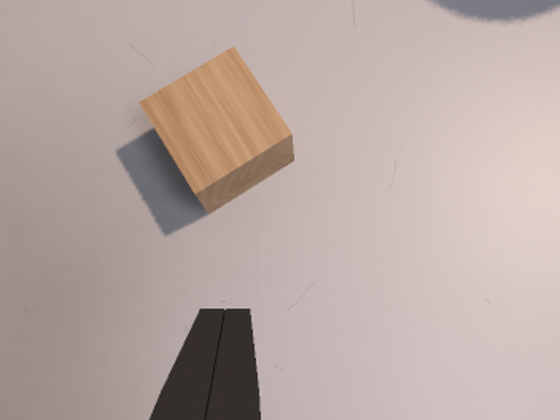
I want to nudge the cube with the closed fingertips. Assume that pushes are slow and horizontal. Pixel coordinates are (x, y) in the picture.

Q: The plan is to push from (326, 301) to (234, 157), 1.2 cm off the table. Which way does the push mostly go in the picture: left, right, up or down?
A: up

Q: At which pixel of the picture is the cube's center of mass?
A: (220, 133)

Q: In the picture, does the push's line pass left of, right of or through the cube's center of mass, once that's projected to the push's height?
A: Through it

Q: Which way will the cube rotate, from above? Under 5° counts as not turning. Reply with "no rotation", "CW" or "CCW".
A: no rotation
